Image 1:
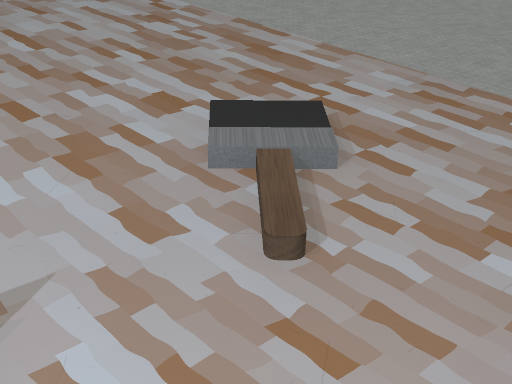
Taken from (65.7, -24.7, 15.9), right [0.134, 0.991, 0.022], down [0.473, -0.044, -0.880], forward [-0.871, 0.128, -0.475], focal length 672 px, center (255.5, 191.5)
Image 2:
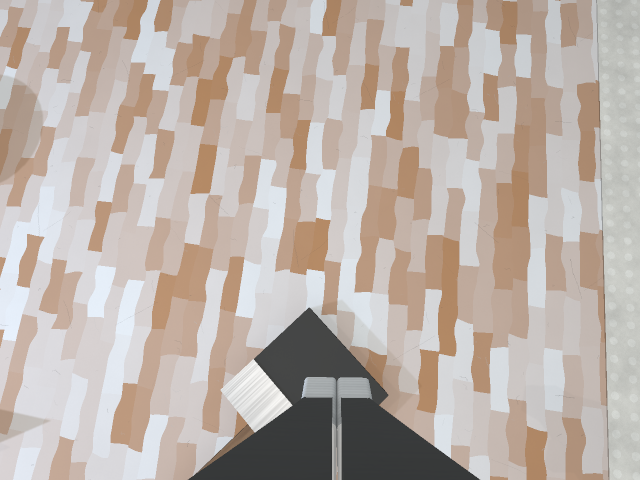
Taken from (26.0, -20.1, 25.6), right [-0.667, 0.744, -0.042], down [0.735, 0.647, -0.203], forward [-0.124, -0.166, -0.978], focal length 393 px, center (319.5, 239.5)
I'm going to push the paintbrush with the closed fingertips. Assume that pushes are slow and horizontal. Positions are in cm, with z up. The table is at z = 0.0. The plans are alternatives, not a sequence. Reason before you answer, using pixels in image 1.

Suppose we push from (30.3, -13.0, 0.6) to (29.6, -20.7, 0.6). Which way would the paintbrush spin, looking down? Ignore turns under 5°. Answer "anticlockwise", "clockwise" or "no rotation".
Center of mass: (271, 149)
Path: (367, 127) to (235, 127)
Looking along the push, its line passes 3.1 cm right of the center of mass.
Pushing on the right turns it counterclockwise.
Answer: anticlockwise

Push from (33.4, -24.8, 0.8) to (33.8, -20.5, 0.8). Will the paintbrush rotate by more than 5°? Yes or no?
Center of mass: (271, 149)
Path: (165, 154) to (247, 154)
Looking along the push, its line passes 1.2 cm right of the center of mass.
Pushing on the right turns it counterclockwise.
Answer: Yes

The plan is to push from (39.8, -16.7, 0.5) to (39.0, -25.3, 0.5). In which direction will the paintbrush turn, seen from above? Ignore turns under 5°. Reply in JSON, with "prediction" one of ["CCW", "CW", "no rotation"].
Center of mass: (271, 149)
Path: (346, 213) to (157, 213)
Looking along the push, its line passes 6.8 cm left of the center of mass.
Pushing on the left turns it clockwise.
Answer: {"prediction": "CW"}

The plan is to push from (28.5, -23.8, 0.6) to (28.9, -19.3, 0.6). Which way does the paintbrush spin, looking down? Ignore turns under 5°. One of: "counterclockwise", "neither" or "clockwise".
Center of mass: (271, 149)
Path: (181, 121) to (257, 121)
Looking along the push, its line passes 3.9 cm left of the center of mass.
Pushing on the left turns it clockwise.
Answer: clockwise

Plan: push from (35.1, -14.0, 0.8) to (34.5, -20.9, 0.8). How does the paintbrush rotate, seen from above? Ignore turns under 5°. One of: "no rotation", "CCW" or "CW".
Center of mass: (271, 149)
Path: (373, 161) to (242, 161)
Looking along the push, its line passes 1.8 cm left of the center of mass.
Pushing on the left turns it clockwise.
Answer: CW

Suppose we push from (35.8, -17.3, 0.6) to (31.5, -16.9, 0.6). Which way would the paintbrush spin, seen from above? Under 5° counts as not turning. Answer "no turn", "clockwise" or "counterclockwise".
Center of mass: (271, 149)
Path: (314, 173) to (305, 139)
Looking along the push, its line passes 2.0 cm right of the center of mass.
Pushing on the right turns it counterclockwise.
Answer: counterclockwise
